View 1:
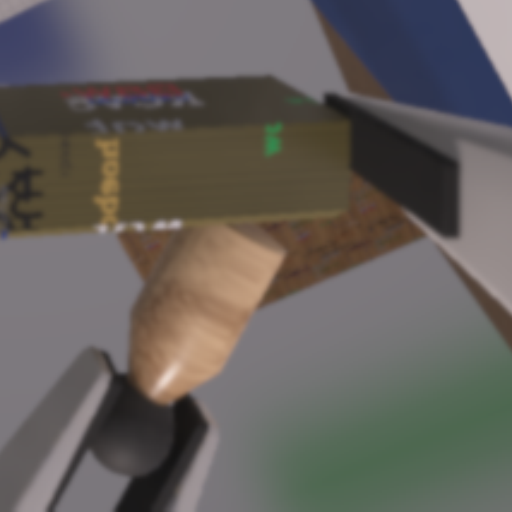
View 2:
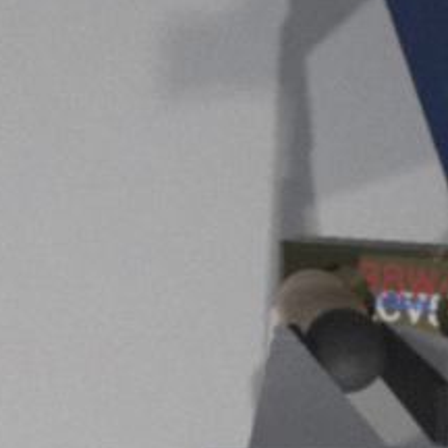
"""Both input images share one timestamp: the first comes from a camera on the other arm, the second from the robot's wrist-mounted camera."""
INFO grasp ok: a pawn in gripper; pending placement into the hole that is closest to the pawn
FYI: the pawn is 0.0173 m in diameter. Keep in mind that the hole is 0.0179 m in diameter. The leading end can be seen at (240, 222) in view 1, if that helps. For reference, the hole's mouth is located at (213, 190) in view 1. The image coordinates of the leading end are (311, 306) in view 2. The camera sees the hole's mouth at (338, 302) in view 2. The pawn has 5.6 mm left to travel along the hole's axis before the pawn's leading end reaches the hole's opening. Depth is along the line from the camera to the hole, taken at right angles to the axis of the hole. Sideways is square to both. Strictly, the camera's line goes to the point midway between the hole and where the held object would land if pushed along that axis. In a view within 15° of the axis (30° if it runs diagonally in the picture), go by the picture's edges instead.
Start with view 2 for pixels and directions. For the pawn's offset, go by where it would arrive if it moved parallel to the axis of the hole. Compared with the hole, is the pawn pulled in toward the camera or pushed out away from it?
Pushed out
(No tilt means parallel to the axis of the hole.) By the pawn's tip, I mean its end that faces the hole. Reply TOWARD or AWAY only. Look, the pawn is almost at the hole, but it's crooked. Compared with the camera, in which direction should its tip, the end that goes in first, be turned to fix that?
TOWARD
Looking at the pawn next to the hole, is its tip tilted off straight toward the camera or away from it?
Its tip is tilted off away from the camera.
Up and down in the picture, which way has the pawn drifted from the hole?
Up
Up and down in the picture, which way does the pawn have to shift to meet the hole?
Down
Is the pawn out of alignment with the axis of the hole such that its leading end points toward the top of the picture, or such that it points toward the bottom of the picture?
Up
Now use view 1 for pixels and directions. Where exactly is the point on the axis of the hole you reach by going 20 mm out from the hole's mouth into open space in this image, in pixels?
(211, 304)
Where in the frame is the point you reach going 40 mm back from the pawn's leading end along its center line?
(124, 428)
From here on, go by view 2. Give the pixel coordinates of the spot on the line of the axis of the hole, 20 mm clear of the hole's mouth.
(307, 318)
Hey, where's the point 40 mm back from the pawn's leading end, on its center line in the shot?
(345, 351)
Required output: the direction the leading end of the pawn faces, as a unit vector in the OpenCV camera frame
[-0.05, -0.06, 1.00]
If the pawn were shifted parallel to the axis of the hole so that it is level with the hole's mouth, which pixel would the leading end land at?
(320, 301)
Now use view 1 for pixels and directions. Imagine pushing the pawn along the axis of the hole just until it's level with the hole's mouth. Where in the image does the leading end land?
(240, 190)
